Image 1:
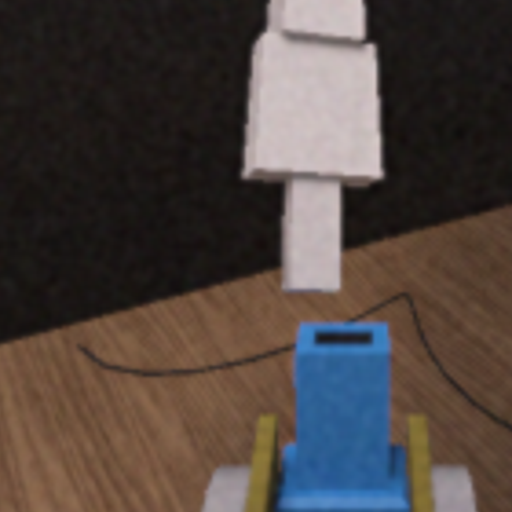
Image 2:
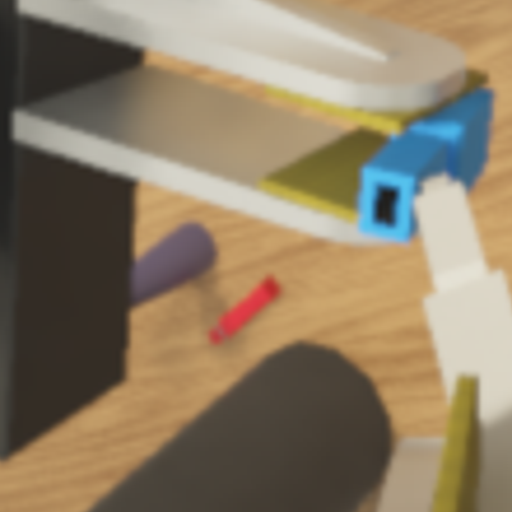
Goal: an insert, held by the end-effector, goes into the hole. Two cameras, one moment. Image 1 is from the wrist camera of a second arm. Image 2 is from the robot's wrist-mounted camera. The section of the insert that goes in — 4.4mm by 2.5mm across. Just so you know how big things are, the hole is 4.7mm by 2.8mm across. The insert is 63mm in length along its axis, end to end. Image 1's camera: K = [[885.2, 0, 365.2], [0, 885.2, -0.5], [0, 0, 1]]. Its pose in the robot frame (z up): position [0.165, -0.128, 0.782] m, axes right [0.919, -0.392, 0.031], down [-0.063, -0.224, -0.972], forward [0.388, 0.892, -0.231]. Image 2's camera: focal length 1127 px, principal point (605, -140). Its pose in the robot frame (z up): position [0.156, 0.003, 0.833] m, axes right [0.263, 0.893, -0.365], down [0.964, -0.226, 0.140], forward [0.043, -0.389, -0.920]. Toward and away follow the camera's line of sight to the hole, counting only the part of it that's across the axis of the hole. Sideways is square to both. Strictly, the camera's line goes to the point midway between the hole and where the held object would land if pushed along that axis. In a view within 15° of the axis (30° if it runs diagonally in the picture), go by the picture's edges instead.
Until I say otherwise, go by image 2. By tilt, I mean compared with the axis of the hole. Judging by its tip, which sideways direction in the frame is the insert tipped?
Left
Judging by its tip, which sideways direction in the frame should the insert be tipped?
Right
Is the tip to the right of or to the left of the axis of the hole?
right
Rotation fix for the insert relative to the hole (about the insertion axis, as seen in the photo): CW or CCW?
CW
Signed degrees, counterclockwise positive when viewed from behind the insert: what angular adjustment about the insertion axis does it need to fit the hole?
-20.1
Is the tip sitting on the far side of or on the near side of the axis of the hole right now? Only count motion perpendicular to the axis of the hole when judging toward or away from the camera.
near side
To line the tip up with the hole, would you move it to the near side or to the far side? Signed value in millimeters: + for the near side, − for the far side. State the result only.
-5.7
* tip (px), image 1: (310, 290)
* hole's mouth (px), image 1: (343, 338)
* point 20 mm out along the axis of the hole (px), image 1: (342, 91)
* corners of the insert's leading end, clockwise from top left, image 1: (282, 291), (290, 288), (339, 290), (330, 292)
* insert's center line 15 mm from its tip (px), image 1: (313, 123)
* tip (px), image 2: (439, 196)
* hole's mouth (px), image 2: (385, 205)
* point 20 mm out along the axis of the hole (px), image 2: (296, 306)
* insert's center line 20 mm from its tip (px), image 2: (469, 307)
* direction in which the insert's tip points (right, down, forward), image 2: [-0.26, -0.18, 0.95]
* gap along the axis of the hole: 1.5 mm
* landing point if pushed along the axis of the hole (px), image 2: (444, 190)
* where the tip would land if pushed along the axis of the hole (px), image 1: (310, 307)
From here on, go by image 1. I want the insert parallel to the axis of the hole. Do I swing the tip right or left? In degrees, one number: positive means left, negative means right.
-0.7
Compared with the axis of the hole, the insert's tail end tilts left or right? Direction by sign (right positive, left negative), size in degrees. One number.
+0.7
